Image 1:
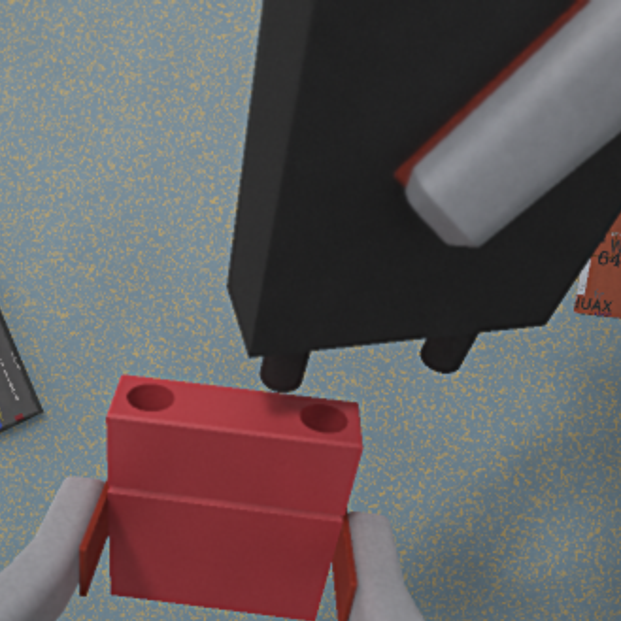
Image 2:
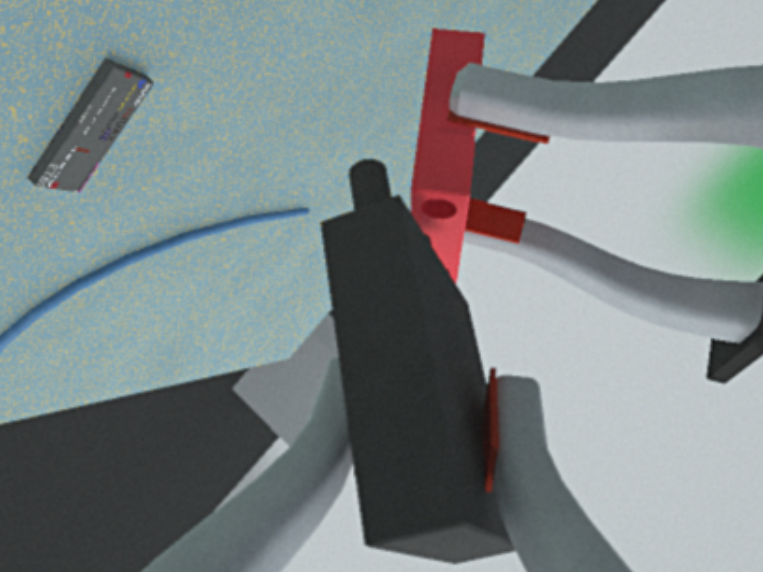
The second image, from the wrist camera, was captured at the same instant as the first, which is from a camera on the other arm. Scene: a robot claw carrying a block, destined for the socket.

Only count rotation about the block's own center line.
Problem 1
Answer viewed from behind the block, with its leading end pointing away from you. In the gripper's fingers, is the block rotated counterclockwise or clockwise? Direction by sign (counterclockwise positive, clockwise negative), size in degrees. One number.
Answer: 19
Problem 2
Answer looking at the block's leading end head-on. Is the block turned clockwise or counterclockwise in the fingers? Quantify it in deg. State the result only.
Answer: clockwise, 19°
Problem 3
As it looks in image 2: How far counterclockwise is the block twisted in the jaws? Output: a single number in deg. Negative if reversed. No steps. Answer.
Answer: 19
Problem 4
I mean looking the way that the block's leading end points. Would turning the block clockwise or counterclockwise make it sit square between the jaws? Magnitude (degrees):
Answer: clockwise, 19°
